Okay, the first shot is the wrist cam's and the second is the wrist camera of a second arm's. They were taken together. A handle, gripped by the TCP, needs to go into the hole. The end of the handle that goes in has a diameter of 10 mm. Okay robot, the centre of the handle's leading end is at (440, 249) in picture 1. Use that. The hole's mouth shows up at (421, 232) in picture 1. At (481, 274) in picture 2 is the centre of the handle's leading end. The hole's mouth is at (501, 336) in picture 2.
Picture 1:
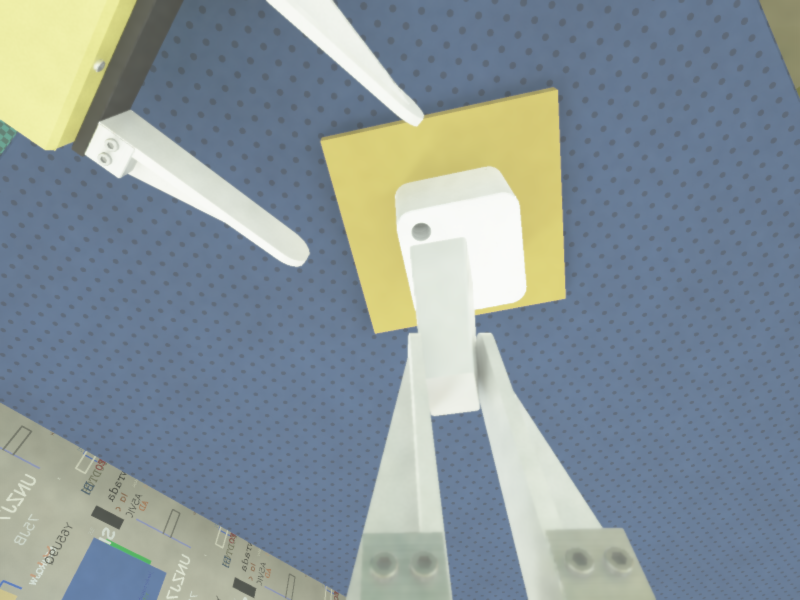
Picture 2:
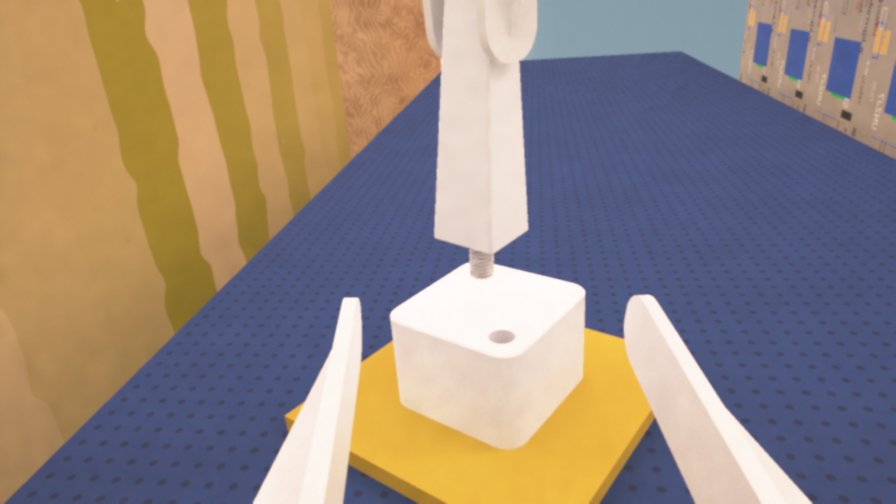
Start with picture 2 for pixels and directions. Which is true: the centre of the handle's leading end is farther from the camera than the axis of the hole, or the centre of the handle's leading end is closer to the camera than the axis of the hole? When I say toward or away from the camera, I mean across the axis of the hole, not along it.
farther

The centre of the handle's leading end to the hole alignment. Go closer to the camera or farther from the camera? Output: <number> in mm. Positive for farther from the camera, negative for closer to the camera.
-4

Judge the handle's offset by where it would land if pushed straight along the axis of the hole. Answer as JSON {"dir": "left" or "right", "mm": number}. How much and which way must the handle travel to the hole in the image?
{"dir": "right", "mm": 7}

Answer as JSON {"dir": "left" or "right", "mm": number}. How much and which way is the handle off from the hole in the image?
{"dir": "left", "mm": 7}

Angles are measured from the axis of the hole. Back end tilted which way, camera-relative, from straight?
Toward the camera.

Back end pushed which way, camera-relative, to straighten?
Away from the camera.

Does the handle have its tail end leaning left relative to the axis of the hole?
no

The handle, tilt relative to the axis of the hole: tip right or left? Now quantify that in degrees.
left, 2 deg
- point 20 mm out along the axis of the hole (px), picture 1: (423, 247)
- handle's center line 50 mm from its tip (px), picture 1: (444, 300)
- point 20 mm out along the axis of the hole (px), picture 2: (500, 293)
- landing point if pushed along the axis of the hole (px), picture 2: (484, 331)
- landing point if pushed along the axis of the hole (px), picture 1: (435, 228)

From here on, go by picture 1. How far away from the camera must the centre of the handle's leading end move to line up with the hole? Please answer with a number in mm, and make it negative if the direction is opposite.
1
